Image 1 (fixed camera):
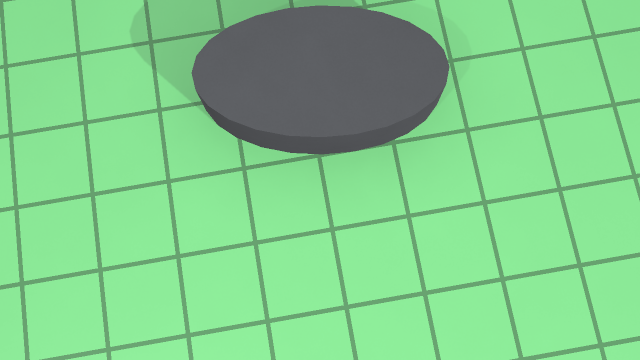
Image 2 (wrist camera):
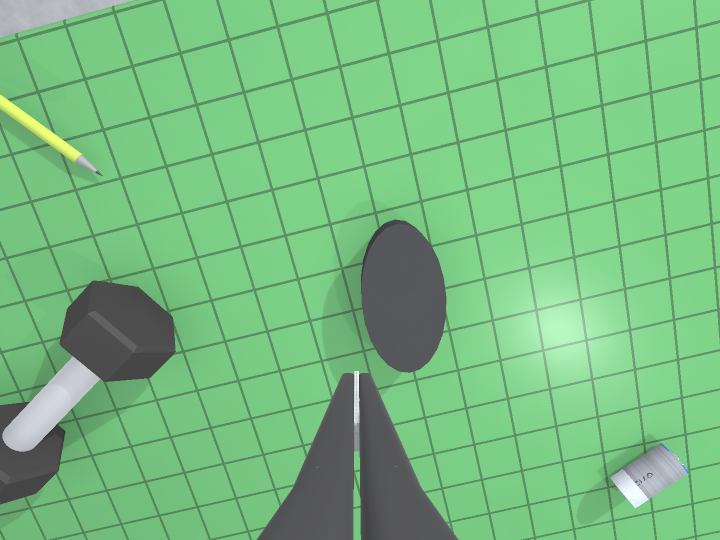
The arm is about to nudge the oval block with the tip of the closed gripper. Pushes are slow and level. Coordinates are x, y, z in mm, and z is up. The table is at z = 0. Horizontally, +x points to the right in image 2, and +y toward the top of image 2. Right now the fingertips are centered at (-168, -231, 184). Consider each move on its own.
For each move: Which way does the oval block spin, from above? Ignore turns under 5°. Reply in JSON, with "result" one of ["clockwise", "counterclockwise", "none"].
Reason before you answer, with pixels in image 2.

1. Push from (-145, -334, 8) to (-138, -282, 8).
Center of mass: (402, 295)
Path: (386, 399) to (395, 337)
The line of the push goes through the center of mass.
That leaves almost no lever to turn it.
Answer: {"result": "none"}

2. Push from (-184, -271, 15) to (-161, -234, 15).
Center of mass: (402, 295)
Path: (334, 326) to (366, 277)
Looking along the push, its line passes 30 mm left of the center of mass.
Pushing on the left turns it clockwise.
Answer: {"result": "clockwise"}
